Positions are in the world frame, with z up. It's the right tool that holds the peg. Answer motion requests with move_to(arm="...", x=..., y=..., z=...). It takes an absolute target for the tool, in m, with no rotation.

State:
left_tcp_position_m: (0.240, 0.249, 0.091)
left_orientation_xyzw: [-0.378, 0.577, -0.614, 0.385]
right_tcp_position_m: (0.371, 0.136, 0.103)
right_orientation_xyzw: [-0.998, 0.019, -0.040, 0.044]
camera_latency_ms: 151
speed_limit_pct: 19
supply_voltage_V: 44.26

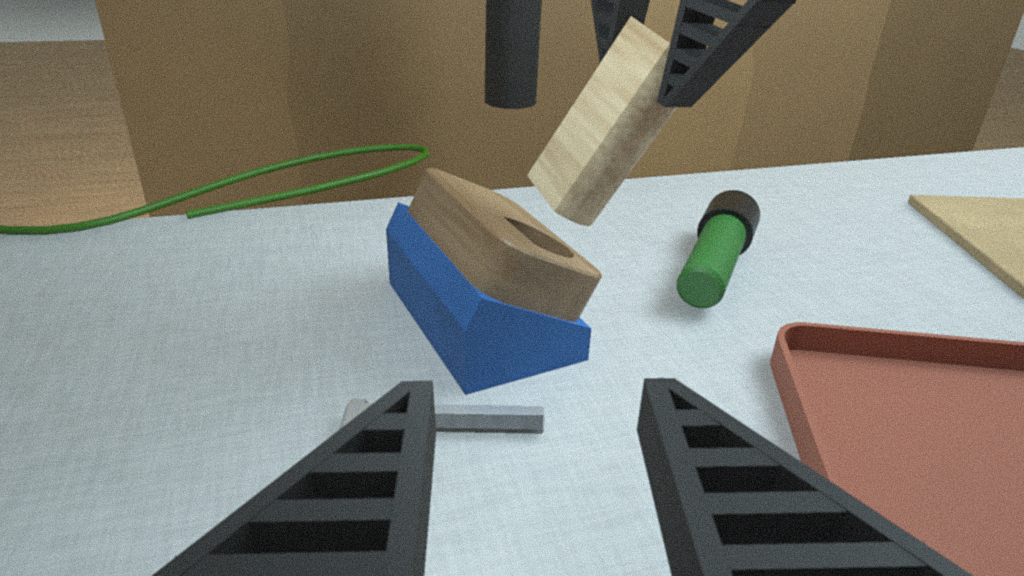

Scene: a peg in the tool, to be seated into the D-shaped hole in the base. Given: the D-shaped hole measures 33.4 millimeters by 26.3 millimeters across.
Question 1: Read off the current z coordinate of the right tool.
0.103
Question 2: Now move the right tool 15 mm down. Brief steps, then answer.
Now at (0.371, 0.136, 0.103)
Move by (0.000, 0.000, -0.015)
x: 0.371 + 0.000 = 0.371
y: 0.136 + 0.000 = 0.136
z: 0.103 - 0.015 = 0.088
Final answer: move_to(arm="right", x=0.371, y=0.136, z=0.088)
